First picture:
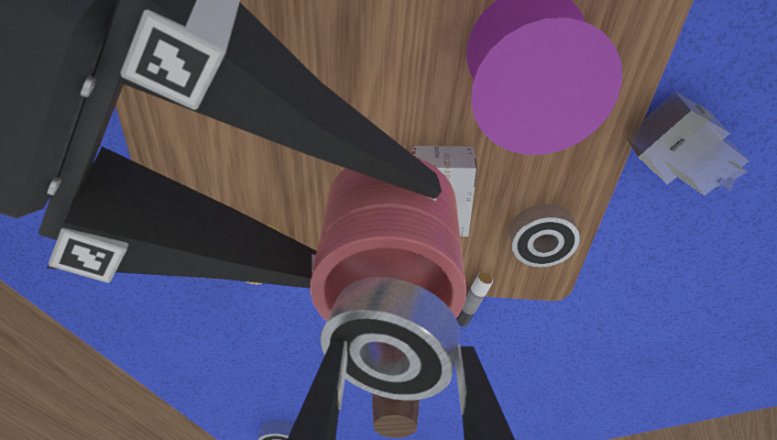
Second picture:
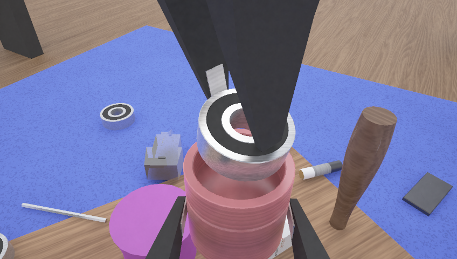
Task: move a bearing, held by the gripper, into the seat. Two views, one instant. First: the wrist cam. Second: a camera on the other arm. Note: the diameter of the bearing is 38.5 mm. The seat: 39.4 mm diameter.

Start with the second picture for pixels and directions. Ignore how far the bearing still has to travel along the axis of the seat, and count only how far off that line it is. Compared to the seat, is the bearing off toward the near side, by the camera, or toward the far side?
Toward the far side, 4 mm.

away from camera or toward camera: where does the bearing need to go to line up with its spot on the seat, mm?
toward camera, 4 mm

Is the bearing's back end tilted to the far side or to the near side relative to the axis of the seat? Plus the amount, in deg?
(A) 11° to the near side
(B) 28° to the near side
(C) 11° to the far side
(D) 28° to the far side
A

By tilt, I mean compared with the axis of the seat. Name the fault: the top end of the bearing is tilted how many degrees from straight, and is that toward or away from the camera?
11 degrees toward the camera

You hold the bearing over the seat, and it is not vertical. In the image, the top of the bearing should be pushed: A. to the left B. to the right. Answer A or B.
A

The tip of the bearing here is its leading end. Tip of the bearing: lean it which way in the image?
Right

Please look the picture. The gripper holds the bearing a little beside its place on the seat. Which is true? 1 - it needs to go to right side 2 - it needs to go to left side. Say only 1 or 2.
2

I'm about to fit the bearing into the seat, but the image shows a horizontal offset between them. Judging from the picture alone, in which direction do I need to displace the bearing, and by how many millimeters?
Left, 1 mm.
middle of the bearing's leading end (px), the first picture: (396, 324)
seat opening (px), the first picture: (387, 296)
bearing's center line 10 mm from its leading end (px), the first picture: (387, 351)
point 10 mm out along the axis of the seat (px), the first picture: (386, 321)
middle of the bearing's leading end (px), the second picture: (242, 141)
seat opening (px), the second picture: (239, 162)
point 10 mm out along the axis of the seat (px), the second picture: (240, 144)
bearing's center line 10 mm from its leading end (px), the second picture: (246, 126)
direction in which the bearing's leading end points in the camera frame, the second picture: [-0.14, 0.64, 0.76]
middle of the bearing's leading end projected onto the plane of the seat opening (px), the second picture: (241, 156)
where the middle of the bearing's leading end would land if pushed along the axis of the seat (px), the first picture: (396, 303)

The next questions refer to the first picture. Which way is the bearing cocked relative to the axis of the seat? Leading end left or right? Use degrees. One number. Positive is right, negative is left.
14
